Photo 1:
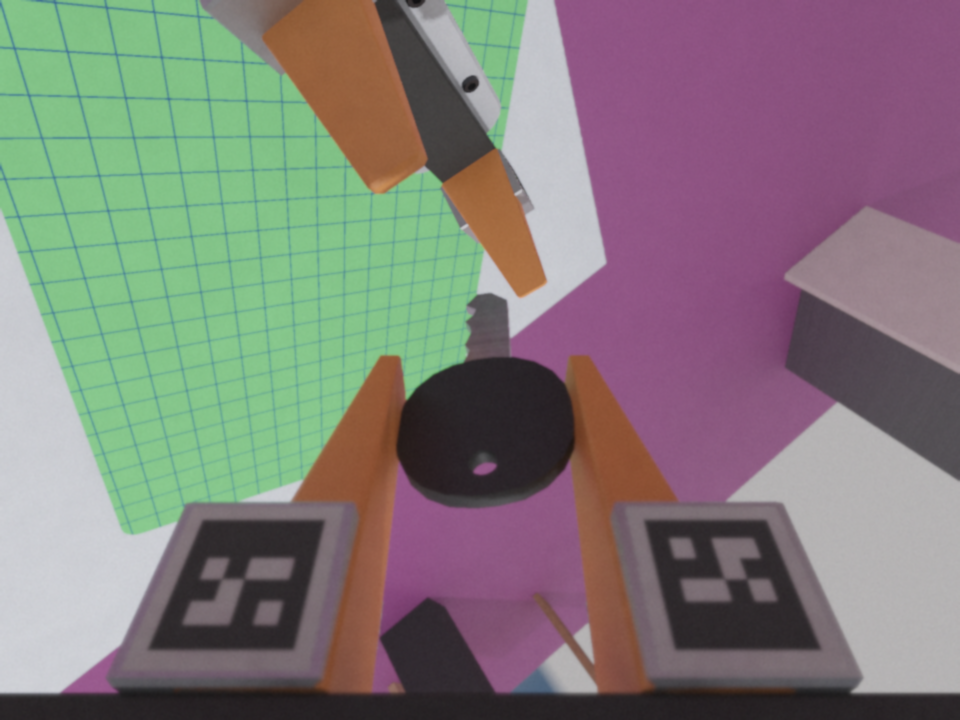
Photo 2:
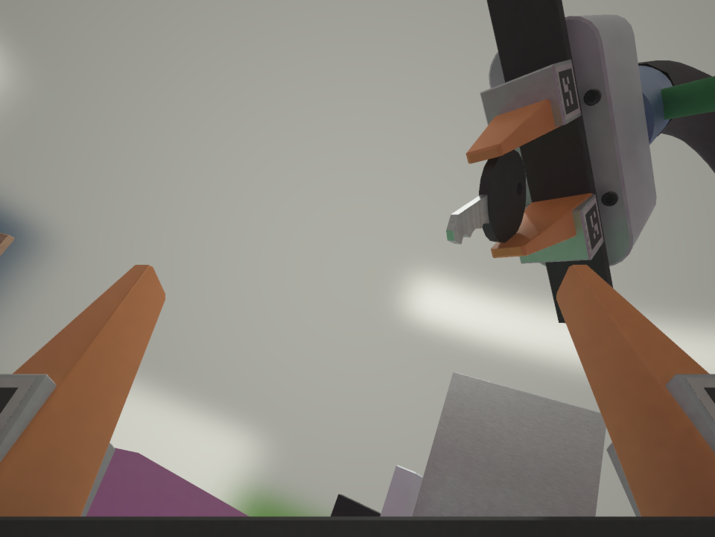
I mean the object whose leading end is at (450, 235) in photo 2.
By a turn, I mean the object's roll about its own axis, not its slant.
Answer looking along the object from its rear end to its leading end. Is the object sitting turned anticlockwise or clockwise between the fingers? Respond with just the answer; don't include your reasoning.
anticlockwise

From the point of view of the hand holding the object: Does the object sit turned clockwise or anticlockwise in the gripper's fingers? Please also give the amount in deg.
anticlockwise, 10.0 deg

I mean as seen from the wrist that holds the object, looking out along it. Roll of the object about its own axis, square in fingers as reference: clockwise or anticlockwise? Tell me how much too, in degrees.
anticlockwise, 10.0 deg

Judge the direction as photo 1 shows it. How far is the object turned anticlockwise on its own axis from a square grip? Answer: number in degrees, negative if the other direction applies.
10.0
